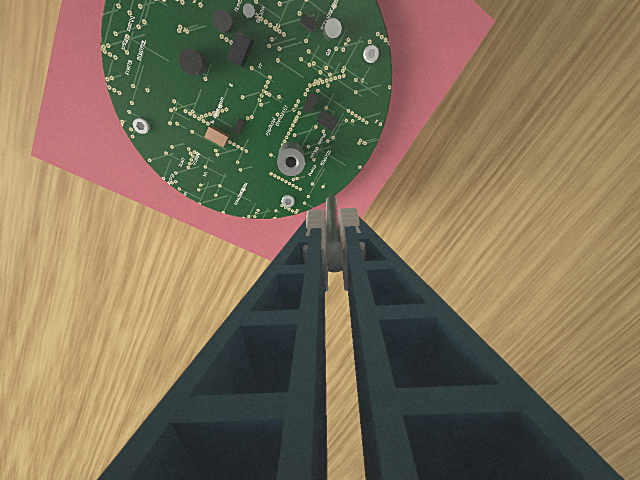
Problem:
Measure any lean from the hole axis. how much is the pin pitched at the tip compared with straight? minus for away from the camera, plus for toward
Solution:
+3°
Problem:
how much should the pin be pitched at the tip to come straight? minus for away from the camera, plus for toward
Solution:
-3°
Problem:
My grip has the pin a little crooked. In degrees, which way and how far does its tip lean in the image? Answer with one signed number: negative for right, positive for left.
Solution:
-6°
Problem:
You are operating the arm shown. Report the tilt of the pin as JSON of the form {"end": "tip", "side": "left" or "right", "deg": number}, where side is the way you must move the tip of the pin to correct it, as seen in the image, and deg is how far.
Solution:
{"end": "tip", "side": "left", "deg": 6}
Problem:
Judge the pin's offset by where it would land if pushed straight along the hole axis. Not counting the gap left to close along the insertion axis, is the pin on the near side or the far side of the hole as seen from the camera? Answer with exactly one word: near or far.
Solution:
far
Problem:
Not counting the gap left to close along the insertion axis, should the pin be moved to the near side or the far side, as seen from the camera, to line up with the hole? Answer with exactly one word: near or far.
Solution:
near
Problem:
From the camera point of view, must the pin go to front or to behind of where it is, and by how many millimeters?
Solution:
To front, 11.0 mm
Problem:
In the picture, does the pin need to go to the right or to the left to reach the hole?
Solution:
It needs to go to the left.
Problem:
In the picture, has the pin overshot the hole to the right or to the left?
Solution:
It has overshot to the right.
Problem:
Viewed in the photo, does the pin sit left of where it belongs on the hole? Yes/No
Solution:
No
